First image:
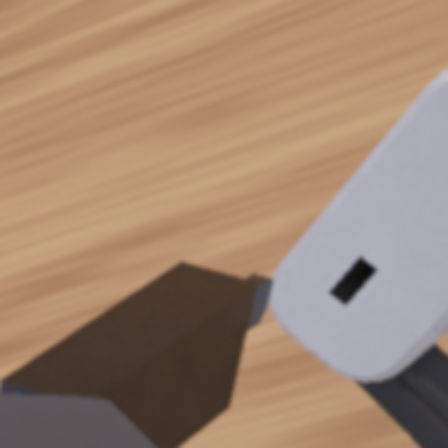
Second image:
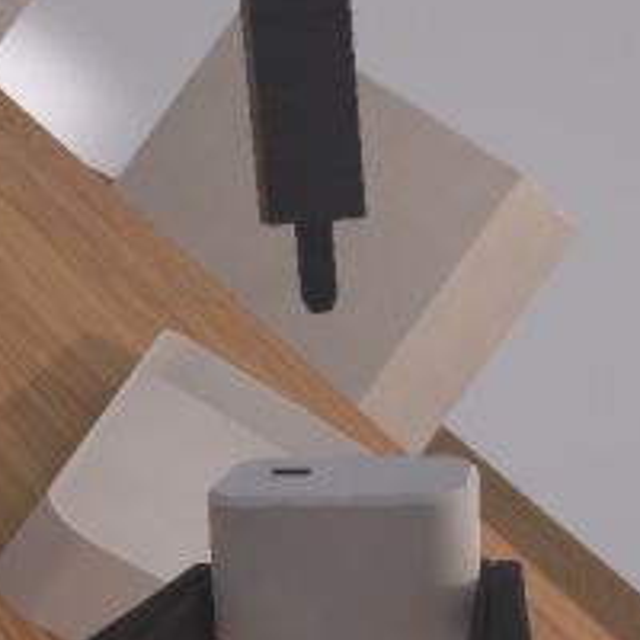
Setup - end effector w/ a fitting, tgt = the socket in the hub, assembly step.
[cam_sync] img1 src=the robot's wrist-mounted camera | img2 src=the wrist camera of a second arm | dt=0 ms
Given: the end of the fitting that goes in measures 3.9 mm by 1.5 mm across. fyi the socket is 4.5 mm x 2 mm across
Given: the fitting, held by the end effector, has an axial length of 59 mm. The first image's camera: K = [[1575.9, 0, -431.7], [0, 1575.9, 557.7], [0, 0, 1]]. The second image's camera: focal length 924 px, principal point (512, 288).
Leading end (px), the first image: (266, 291)
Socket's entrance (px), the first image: (353, 281)
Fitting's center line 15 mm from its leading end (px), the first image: (177, 355)
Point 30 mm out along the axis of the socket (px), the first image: (196, 392)
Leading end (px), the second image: (320, 312)
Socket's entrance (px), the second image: (291, 472)
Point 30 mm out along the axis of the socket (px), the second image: (278, 204)
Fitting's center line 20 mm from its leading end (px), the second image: (305, 132)
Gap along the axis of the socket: 17.7 mm
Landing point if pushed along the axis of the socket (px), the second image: (327, 463)
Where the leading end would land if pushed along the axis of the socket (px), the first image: (354, 232)
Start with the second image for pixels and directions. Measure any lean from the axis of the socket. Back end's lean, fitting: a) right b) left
b
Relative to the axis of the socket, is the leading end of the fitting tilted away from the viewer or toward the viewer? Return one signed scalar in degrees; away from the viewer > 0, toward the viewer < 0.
0.4
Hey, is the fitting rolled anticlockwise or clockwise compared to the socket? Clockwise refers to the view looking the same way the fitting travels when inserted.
Anticlockwise
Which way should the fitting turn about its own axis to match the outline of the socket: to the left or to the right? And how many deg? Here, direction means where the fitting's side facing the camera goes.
24.6° left
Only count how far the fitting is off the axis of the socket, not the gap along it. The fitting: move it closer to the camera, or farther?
Closer
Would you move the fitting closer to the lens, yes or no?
Yes
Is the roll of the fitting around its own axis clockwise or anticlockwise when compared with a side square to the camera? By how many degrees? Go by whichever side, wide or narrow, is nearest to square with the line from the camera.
Unclear from this view: somewhere between 6.0° anticlockwise and 49.0° anticlockwise. A closer look or another angle would help.
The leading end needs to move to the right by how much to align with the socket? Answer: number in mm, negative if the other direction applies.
-4.0
